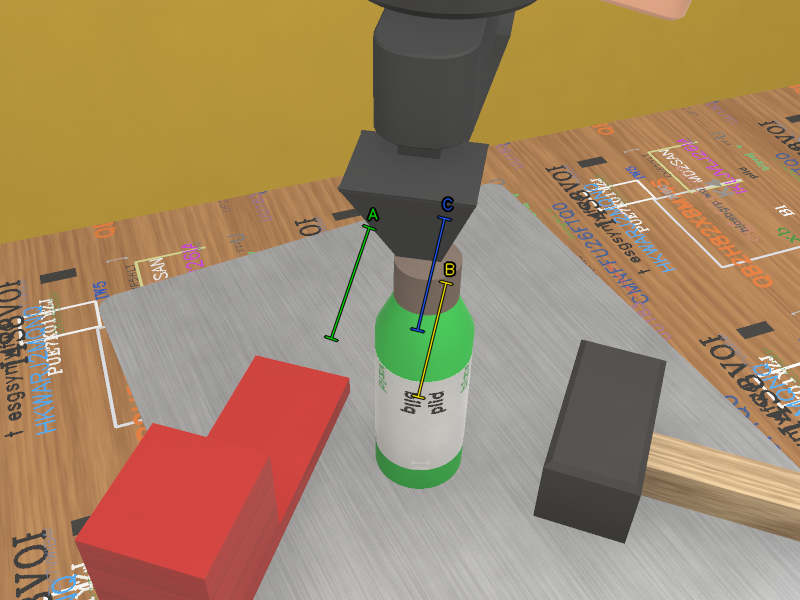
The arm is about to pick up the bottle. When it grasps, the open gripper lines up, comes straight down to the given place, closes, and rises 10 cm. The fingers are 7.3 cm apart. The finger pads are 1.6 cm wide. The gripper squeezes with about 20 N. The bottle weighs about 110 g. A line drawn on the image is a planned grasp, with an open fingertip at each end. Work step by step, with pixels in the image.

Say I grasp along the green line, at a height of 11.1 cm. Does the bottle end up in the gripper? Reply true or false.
Open fingertips: (331, 338) and (369, 227)
Way in: clear.
Between the pads: nothing. They close 1.0 cm to the side of it.
Answer: false
